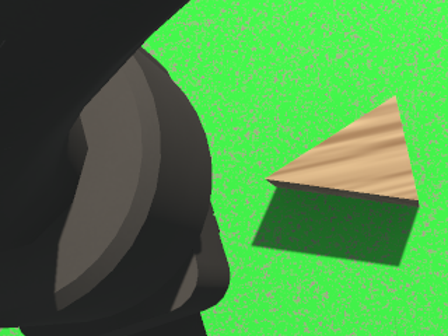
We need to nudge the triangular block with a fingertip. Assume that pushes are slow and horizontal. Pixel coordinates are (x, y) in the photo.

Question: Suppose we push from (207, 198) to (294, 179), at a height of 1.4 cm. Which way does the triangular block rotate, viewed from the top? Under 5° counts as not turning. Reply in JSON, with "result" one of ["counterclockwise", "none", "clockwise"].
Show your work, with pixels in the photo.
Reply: In the photo, it goes mostly right.
The center of mass is at (362, 163).
The push's line passes through the center of mass.
Pushing right, through the center of mass, slides it with almost no turn.
Answer: {"result": "none"}
